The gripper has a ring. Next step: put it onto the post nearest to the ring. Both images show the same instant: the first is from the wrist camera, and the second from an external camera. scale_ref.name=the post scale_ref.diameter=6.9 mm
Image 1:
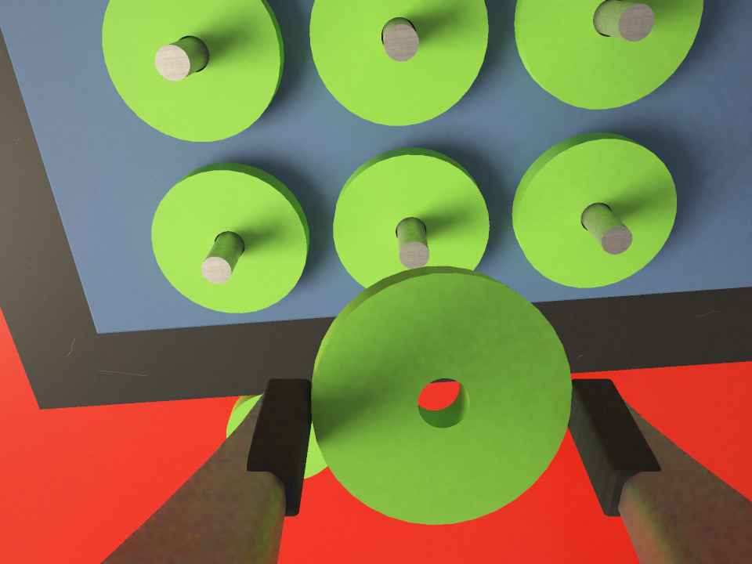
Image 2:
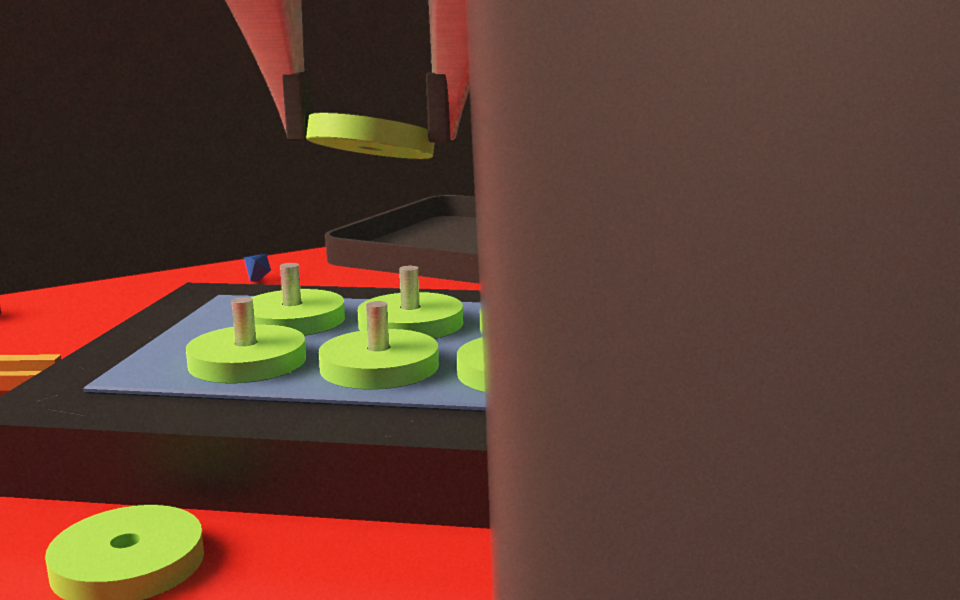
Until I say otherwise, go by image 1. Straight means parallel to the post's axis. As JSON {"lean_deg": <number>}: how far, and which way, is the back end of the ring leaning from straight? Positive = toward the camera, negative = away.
{"lean_deg": 15}
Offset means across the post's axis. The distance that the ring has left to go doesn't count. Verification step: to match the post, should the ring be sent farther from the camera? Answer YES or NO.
NO
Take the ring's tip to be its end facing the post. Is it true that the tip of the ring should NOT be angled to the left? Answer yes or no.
yes
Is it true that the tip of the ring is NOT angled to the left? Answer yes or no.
no
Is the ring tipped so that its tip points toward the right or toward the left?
Its tip points toward the left.
